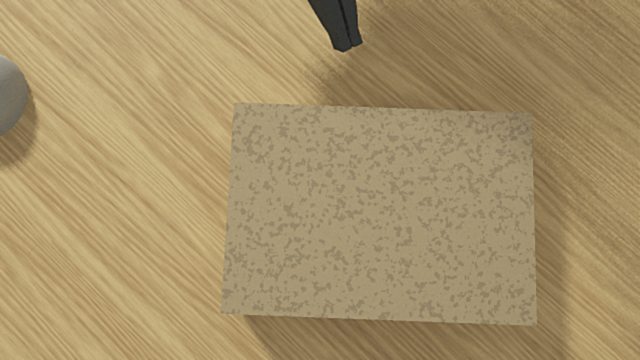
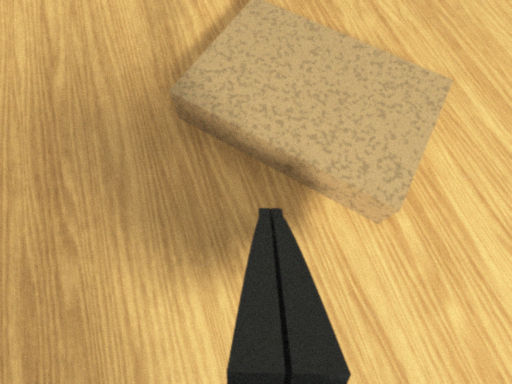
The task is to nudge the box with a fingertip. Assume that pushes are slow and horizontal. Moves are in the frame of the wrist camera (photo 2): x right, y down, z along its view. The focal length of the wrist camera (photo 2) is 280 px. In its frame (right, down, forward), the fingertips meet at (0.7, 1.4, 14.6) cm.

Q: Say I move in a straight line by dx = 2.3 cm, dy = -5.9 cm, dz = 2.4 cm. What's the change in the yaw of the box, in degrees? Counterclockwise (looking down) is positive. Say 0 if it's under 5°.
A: 0

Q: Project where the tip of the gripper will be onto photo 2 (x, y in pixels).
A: (305, 118)

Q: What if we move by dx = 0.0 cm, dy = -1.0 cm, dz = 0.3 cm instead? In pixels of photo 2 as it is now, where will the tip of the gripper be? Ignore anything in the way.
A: (269, 199)

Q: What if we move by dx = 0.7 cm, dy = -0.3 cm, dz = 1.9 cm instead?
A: (280, 211)

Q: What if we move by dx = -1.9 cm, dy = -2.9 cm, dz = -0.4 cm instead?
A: (233, 163)
